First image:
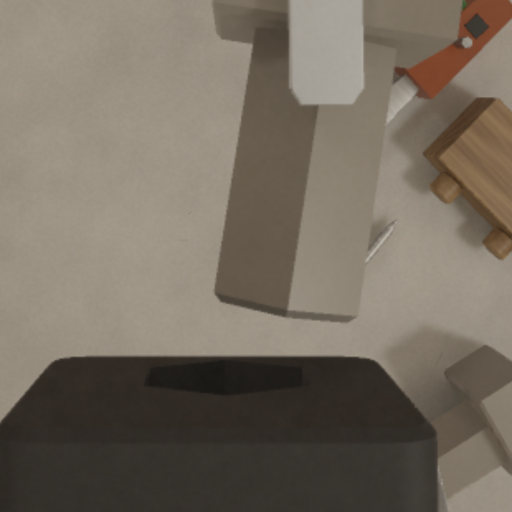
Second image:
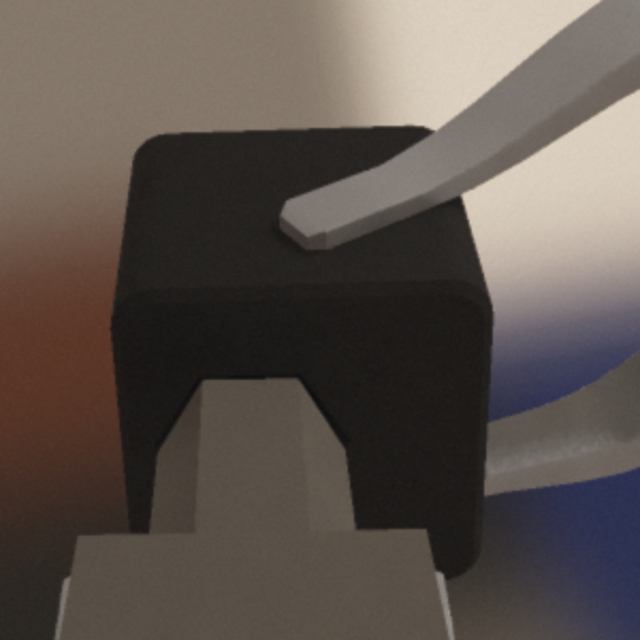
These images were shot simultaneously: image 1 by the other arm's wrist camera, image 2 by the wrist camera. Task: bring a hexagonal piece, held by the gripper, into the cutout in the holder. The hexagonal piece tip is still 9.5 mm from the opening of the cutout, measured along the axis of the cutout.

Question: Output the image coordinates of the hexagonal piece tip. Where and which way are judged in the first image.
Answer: (282, 307)
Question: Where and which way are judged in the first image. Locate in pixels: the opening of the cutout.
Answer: (226, 376)
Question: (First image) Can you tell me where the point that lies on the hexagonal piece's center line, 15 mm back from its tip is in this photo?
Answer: (298, 202)
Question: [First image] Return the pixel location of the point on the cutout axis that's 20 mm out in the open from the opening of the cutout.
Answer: (226, 233)
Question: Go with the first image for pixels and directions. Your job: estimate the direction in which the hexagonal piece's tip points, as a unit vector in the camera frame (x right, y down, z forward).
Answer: [-0.16, 0.98, -0.09]
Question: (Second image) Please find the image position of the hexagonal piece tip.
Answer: (251, 446)
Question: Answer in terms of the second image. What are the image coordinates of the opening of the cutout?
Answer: (252, 443)
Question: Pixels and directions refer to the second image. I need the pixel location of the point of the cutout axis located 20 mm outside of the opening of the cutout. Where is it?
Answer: (253, 558)
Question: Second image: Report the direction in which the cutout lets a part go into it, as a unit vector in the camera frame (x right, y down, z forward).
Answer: [-0.01, -0.44, 0.90]
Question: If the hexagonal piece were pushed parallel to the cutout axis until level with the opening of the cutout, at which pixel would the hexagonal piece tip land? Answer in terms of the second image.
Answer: (250, 395)
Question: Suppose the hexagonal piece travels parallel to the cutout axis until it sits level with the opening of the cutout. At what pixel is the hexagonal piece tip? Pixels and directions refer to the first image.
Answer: (282, 376)
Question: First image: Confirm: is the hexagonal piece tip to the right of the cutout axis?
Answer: yes
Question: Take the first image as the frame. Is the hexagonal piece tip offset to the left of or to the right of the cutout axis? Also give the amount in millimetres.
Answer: 8.0 mm right
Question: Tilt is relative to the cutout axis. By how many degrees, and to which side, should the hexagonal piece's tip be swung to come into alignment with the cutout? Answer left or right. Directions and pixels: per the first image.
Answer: 9.1 degrees, right
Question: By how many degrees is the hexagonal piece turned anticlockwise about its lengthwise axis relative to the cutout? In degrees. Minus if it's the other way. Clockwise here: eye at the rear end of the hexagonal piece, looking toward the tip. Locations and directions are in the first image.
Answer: -1.1
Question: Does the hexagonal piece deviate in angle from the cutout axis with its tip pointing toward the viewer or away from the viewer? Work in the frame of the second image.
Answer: away
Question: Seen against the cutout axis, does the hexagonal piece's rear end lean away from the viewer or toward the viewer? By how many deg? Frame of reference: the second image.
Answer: 9.1 deg toward
